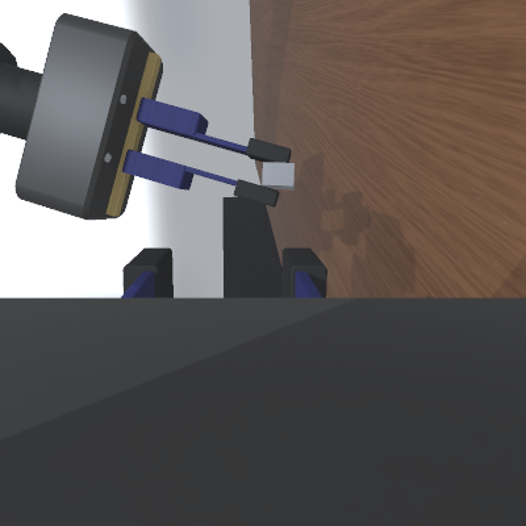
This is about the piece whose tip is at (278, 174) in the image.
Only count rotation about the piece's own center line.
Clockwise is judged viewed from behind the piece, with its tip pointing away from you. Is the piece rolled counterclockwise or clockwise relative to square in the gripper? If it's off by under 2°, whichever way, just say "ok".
clockwise
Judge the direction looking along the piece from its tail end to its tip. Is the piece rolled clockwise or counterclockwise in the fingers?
clockwise
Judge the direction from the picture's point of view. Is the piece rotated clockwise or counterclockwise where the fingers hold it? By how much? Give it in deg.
14° counterclockwise
